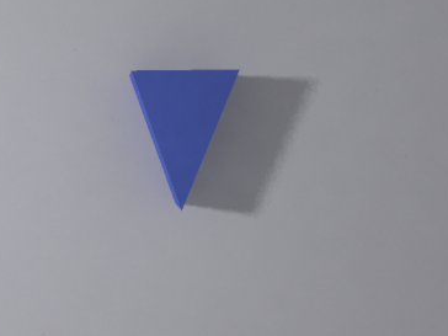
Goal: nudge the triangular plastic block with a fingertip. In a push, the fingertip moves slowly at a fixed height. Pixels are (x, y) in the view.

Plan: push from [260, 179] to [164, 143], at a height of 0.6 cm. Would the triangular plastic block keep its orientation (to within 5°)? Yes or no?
No
